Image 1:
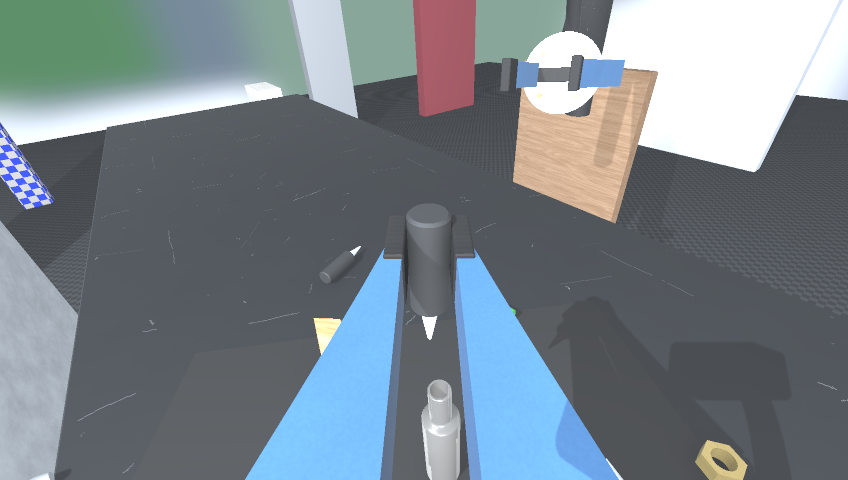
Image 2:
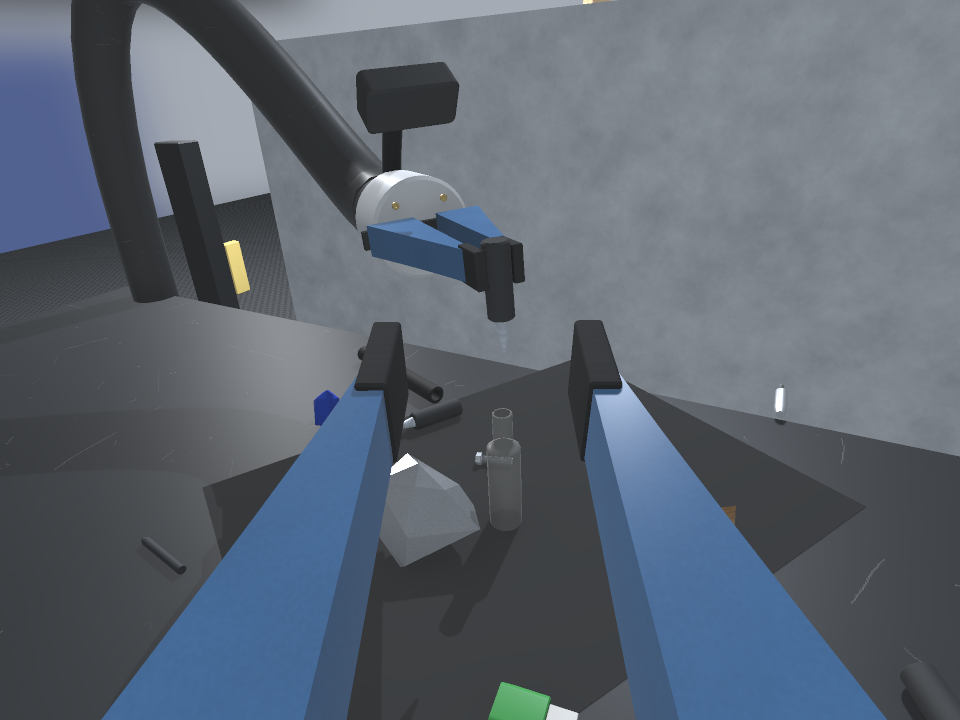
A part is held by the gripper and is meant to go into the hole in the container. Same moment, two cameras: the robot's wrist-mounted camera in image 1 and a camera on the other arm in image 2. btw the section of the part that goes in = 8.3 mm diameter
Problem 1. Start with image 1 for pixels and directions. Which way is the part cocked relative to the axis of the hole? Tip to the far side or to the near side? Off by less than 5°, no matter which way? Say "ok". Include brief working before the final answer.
If it were straight, the part would be seen about 41° from end-on
It's seen about 39° from end-on
Its tail end leans 41 - 39 = 2° to the near side, so its tip points to the far side
=> ok
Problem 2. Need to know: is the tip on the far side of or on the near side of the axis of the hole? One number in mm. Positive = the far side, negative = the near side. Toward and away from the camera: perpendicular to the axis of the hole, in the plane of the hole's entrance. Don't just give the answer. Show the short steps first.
Image 1: tip at (429, 337), hole at (439, 389)
Image 2: tip at (504, 351), hole at (502, 413)
Let g be the gap along the axis, d the offset away from image 1's camera, and s the offset to the right in image 1
s ≈ -3.1 mm
In image 1 it looks 20.5 mm out along the axis: 0.55 g + 0.83 d + 0.01 s = 20.5
In image 2 it looks 33.3 mm out along the axis: 0.85 g - 0.47 d - 0.23 s = 33.3
Solving: g = 38.1 mm, d = -0.5 mm
=> -0.5
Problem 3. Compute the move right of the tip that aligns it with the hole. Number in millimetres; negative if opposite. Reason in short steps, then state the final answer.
Tip at (429, 337), hole at (439, 389)
Gap along the axis ≈ 38.0 mm
Pushed straight in, it lands at (433, 391)
Its miss has a component of 6.3 px left
Scale that way ≈ 2.06 px/mm
Offset = 6.3 / 2.06 = 3.1 mm
=> 3.1
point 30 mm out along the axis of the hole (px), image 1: (437, 348)
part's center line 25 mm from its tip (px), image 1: (429, 295)
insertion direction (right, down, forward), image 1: [0.05, 0.83, 0.55]
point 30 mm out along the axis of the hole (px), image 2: (500, 366)
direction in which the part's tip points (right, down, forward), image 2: [0.10, 0.90, 0.43]
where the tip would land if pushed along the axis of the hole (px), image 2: (506, 411)
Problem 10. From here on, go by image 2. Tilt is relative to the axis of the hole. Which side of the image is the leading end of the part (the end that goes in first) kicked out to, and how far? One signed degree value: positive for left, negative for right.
-3°
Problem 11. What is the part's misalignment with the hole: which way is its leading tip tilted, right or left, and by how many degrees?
Right, 3 degrees
